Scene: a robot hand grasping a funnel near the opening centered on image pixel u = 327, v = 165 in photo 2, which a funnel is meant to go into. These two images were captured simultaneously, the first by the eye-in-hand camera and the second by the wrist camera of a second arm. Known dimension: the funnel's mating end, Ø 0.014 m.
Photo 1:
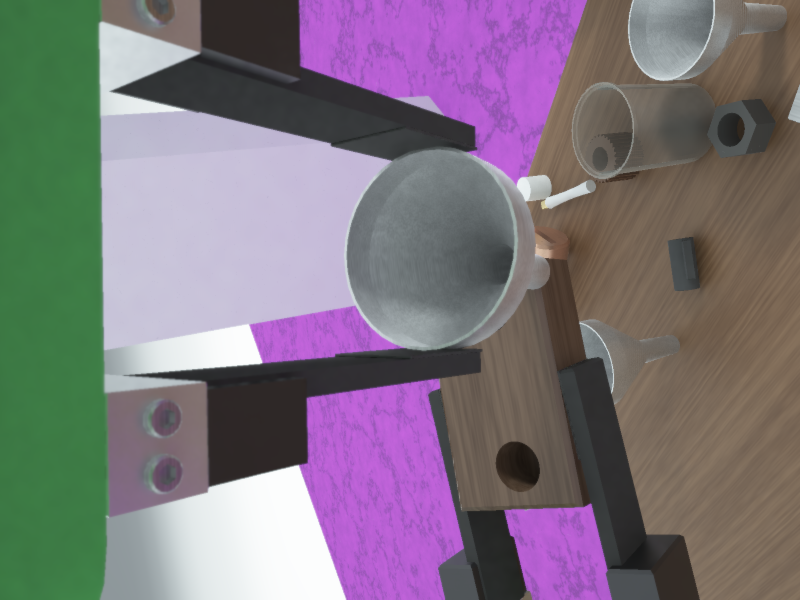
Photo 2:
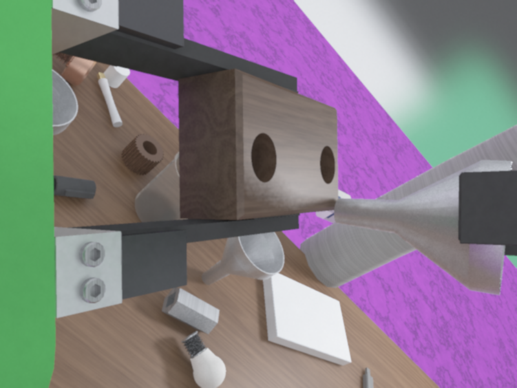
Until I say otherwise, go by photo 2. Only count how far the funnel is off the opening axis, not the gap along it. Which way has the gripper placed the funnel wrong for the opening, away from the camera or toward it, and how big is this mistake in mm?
Away from the camera, 8 mm.
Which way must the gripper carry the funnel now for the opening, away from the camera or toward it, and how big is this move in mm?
Toward the camera, 8 mm.
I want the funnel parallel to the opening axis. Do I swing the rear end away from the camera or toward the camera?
toward
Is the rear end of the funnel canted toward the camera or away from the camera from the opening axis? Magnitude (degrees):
away, 2 degrees
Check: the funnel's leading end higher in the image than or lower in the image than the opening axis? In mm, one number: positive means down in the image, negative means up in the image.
20
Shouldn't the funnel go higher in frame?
Yes
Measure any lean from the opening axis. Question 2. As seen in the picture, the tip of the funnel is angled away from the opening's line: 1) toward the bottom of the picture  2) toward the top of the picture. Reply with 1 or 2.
2
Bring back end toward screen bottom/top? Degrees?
Toward screen top, 5°
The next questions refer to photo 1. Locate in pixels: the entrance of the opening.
(488, 308)
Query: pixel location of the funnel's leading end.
(533, 272)
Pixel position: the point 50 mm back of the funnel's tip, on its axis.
(456, 255)
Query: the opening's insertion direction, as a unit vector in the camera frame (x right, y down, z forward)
[0.63, 0.00, 0.78]
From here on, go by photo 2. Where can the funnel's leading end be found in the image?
(338, 210)
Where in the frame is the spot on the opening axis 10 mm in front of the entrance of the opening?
(349, 163)
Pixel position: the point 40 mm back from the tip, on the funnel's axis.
(432, 220)
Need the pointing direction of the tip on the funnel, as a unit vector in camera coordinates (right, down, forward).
[-0.87, -0.08, 0.49]
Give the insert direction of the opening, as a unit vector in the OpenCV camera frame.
[-0.85, 0.01, 0.53]
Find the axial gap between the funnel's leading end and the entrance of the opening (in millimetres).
1 mm
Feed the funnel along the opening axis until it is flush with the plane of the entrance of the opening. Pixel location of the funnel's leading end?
(335, 210)
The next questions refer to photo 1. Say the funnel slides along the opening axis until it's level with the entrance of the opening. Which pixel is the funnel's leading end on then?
(535, 272)
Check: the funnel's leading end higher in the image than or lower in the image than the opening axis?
higher
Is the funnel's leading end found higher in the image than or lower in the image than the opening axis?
higher
